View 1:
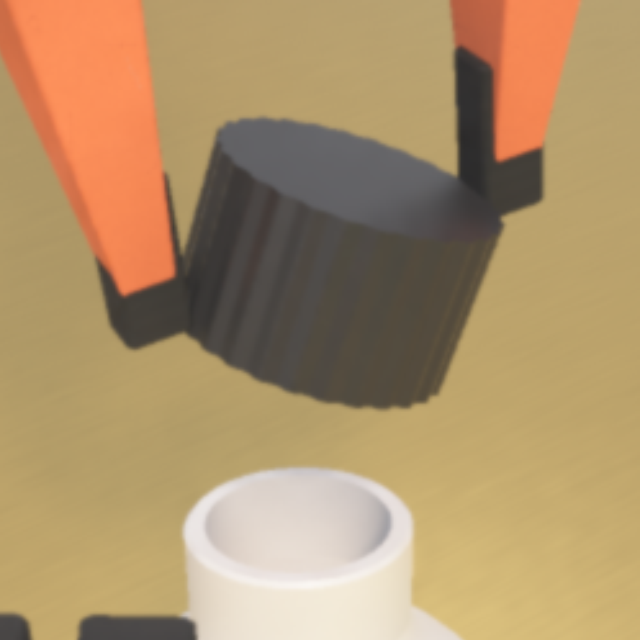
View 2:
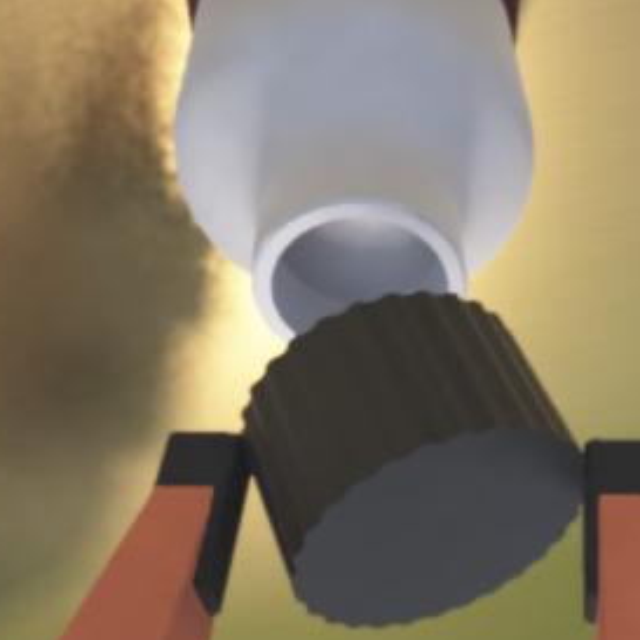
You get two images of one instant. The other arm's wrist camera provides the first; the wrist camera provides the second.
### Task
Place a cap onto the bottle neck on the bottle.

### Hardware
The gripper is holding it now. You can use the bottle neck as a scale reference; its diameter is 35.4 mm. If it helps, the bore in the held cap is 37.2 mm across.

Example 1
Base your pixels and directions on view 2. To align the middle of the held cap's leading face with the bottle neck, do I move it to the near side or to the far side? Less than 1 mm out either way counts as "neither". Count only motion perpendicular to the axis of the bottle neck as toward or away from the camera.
Far side
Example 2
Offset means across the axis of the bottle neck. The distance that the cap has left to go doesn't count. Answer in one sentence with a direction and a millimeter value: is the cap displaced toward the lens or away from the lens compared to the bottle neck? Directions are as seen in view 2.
It is displaced 2.7 mm toward the lens.
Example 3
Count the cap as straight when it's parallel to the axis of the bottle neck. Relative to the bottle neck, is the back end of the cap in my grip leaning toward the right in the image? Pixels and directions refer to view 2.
Yes
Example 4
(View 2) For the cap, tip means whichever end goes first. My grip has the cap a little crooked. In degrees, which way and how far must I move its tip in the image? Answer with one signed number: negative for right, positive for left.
-18°
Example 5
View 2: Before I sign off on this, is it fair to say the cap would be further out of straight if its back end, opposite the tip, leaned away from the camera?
Yes
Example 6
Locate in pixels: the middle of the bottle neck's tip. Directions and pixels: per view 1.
(298, 521)
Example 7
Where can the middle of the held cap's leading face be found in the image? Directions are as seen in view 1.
(307, 338)
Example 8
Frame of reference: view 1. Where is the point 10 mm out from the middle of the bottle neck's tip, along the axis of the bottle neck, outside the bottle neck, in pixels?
(296, 464)
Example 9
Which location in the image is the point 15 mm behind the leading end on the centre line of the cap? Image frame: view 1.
(339, 242)
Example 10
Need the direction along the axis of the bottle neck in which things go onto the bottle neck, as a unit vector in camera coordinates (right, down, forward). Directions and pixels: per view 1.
[0.04, 0.82, 0.57]
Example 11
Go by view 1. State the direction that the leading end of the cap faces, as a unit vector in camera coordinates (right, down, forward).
[-0.28, 0.80, 0.53]
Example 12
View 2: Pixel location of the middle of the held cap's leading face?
(384, 401)
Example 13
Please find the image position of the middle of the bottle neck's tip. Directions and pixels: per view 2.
(361, 291)
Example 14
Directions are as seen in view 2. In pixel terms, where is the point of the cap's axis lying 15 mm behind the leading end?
(421, 479)
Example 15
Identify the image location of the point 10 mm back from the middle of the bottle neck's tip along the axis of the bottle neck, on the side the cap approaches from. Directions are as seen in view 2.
(361, 331)
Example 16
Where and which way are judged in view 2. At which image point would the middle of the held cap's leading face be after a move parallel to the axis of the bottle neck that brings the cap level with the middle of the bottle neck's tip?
(380, 278)
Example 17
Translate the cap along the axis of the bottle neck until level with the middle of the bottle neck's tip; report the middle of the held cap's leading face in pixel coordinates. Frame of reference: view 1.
(311, 509)
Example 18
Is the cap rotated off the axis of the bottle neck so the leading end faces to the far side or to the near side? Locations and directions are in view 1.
Near side
